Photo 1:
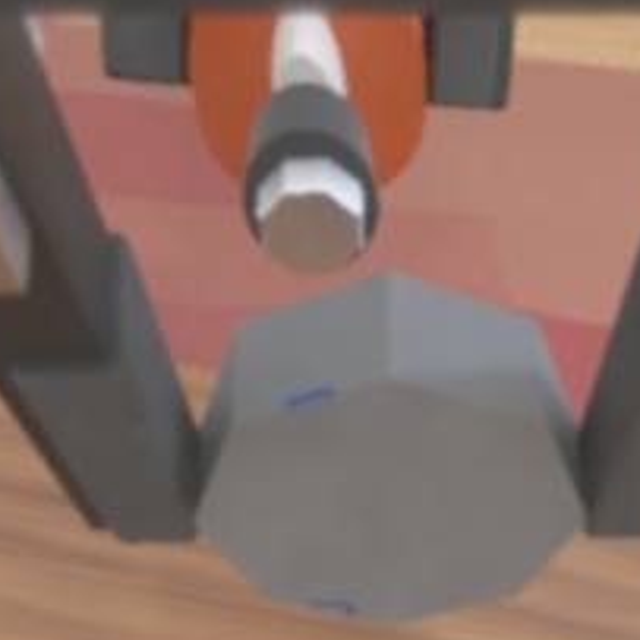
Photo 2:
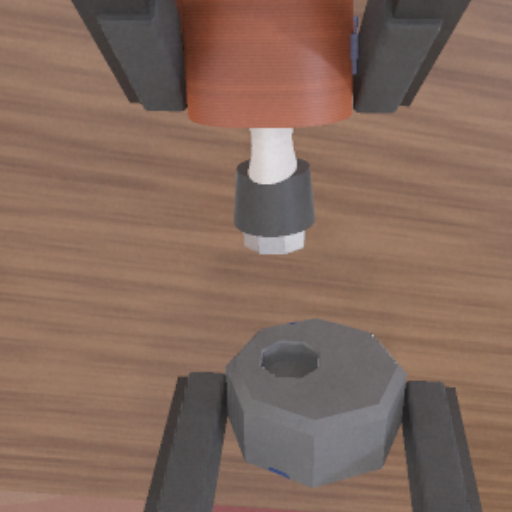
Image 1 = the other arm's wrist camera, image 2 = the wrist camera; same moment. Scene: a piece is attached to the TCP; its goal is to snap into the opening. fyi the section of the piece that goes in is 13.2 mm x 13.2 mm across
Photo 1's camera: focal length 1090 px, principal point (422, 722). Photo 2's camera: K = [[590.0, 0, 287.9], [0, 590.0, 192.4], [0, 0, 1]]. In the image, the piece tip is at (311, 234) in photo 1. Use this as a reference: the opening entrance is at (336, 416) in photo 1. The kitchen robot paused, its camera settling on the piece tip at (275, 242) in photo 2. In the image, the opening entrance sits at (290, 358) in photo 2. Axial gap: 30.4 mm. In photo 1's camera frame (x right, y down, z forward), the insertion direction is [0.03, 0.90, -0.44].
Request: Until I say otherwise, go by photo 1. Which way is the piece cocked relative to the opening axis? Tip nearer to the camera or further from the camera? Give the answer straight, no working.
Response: nearer
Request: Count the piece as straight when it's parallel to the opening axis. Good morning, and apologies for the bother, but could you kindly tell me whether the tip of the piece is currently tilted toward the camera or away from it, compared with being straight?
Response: Toward
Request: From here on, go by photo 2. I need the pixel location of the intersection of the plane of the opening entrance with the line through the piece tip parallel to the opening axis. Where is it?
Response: (275, 357)
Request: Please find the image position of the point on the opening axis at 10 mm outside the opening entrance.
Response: (290, 322)
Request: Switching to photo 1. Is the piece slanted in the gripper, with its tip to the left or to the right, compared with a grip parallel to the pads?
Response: right
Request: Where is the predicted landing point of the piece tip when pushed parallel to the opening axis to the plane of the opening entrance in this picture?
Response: (306, 417)
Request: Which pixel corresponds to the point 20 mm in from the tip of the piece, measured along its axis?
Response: (310, 138)
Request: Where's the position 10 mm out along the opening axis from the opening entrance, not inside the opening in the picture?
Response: (337, 352)
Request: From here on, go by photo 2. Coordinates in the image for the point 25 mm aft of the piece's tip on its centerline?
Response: (272, 132)
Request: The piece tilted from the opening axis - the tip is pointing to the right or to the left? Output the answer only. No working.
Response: right
